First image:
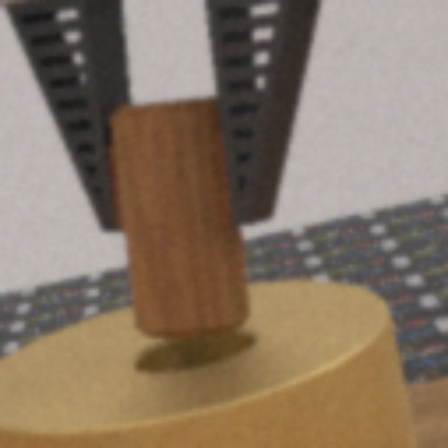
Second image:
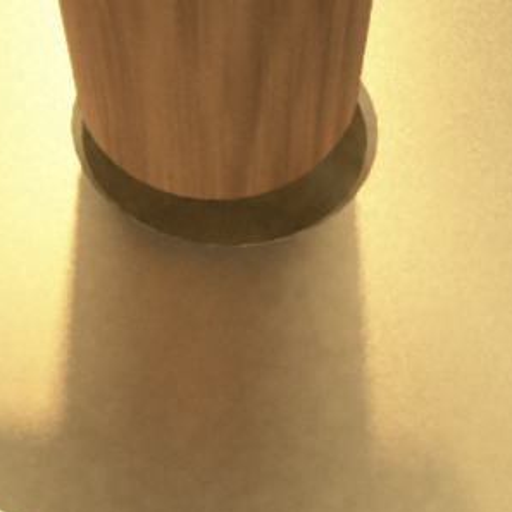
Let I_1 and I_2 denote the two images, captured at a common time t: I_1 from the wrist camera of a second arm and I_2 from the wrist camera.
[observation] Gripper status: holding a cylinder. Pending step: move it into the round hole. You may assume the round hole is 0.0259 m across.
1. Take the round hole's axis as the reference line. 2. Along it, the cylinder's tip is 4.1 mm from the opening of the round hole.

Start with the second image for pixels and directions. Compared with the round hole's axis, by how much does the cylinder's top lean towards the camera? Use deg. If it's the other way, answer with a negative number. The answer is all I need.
9

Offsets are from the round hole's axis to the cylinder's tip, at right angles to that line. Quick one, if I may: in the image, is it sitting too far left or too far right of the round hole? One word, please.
left

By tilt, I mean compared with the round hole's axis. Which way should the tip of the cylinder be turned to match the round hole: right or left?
Left

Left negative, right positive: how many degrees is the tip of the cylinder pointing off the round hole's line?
2°

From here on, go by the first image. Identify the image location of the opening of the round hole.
[193, 349]

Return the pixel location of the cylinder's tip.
[193, 330]

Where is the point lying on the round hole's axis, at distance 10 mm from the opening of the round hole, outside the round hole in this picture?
[183, 303]

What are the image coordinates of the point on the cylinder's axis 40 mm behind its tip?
[172, 138]

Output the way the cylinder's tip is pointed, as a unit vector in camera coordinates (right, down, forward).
[0.12, 0.99, 0.09]

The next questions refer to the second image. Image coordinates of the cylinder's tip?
[217, 89]

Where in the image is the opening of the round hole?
[225, 123]

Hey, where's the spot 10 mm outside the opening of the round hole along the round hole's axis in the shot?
[230, 28]

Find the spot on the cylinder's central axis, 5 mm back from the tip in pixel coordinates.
[216, 47]

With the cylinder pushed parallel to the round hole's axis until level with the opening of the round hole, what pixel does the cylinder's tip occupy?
[216, 126]

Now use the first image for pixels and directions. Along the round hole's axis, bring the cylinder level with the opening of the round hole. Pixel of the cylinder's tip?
[198, 348]
